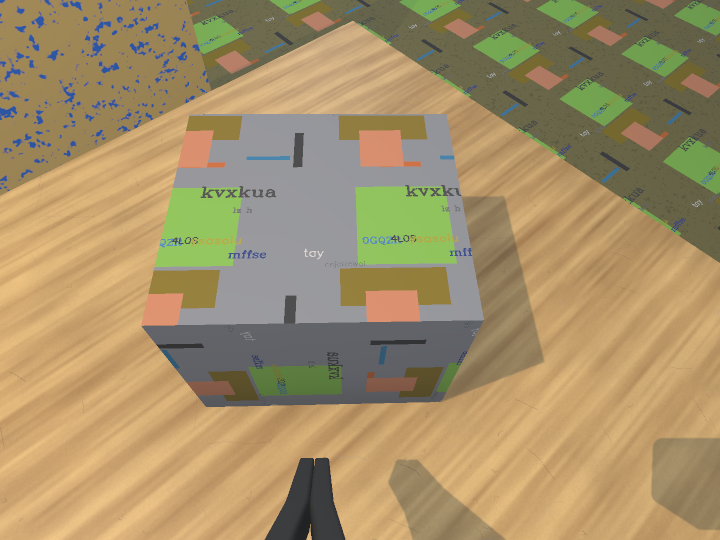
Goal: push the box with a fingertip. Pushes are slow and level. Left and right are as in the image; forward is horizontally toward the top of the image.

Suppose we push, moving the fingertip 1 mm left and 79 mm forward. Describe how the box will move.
It slides along with almost no turn.

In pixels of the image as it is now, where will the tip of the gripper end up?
[320, 259]

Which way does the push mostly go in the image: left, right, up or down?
up

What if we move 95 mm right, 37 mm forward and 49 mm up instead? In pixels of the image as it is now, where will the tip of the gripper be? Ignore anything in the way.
[668, 292]

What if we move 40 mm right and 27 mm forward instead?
[436, 387]

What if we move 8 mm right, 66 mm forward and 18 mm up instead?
[342, 262]

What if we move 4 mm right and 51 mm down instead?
[333, 497]
